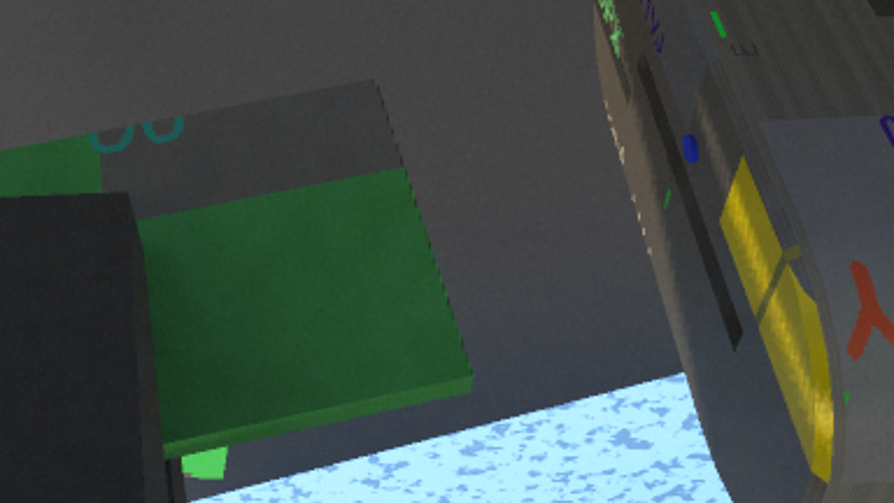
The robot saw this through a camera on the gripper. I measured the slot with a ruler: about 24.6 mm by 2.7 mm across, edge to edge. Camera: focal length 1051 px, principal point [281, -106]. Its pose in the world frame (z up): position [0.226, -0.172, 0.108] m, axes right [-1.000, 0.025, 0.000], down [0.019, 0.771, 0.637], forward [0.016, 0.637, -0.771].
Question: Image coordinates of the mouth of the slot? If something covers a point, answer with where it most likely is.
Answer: [683, 182]
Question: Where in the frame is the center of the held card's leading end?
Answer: [419, 216]
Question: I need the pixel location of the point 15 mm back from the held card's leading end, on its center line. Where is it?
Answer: [207, 260]
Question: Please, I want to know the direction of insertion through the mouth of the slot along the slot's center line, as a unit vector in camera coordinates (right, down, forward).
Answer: [1.00, -0.05, -0.04]
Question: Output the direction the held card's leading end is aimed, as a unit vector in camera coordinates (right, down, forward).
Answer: [0.98, -0.17, 0.09]
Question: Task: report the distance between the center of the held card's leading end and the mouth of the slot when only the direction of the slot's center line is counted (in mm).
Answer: 20.0 mm
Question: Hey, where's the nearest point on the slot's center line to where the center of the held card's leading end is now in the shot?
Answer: [412, 193]
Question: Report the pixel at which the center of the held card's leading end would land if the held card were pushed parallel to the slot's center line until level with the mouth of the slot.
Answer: [708, 205]
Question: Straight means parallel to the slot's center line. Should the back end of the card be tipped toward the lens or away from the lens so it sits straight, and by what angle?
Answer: Away from the lens, 5.4°
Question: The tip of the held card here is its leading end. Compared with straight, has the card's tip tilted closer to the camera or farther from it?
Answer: Farther from the camera.
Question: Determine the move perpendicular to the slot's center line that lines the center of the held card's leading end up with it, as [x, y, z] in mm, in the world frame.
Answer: [-0.1, 3.2, -4.1]
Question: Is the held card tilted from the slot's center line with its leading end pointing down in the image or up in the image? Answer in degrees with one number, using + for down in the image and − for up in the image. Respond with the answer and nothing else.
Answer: -8.9
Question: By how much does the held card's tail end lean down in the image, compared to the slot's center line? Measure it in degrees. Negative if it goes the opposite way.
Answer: 8.9
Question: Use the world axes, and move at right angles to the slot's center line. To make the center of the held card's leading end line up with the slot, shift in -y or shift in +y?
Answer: +y
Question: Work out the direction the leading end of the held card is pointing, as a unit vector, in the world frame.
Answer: [-0.98, -0.05, -0.18]
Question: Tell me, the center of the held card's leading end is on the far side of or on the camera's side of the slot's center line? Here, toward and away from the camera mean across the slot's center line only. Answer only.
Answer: camera's side
